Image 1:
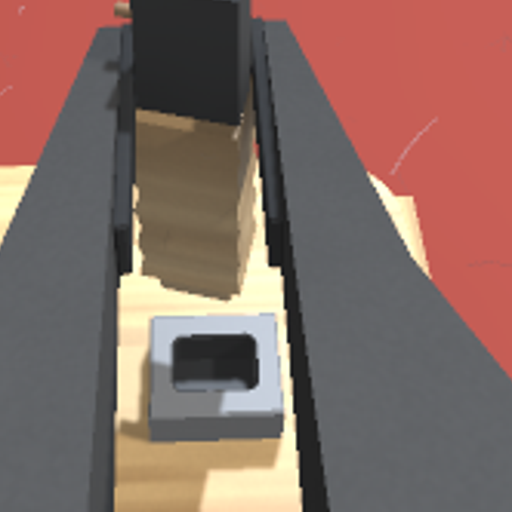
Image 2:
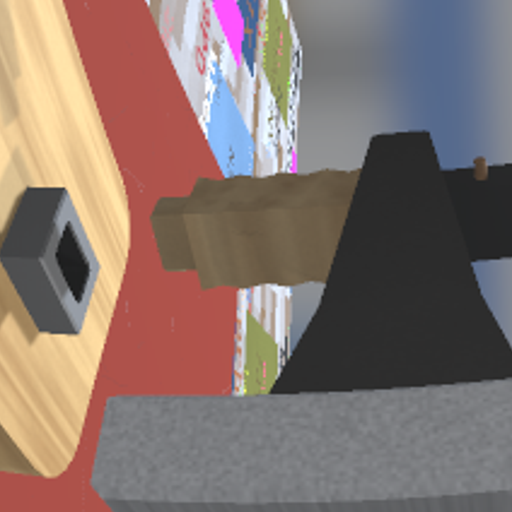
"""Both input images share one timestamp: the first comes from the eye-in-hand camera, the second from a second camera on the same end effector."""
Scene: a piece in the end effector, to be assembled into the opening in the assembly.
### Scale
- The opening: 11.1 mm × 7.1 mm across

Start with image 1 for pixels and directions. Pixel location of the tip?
(200, 276)

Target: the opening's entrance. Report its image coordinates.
(215, 362)

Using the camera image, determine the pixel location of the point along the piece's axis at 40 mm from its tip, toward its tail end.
(193, 62)

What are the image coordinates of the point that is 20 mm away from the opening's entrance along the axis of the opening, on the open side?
(218, 277)

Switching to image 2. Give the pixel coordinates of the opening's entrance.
(73, 263)

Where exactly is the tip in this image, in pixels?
(161, 234)

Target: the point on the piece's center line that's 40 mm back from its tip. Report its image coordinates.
(437, 217)

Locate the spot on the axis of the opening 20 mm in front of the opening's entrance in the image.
(202, 266)

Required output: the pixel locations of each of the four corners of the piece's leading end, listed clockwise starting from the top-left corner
(158, 198), (172, 250), (164, 271), (149, 217)

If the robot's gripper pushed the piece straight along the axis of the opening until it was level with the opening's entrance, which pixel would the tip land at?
(76, 232)

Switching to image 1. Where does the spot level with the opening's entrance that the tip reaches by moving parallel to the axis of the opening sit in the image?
(198, 332)

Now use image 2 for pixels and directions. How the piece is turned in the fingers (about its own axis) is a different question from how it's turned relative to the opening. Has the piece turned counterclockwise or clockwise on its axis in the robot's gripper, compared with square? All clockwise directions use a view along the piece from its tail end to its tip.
clockwise

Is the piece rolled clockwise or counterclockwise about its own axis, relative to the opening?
clockwise

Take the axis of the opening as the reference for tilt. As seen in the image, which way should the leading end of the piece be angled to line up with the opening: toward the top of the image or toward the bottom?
top

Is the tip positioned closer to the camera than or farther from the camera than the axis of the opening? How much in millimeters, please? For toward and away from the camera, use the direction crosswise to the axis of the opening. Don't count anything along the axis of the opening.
farther, 1 mm

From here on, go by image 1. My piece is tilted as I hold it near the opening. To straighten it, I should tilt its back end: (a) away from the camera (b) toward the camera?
b

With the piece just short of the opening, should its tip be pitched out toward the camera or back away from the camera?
Back away from the camera
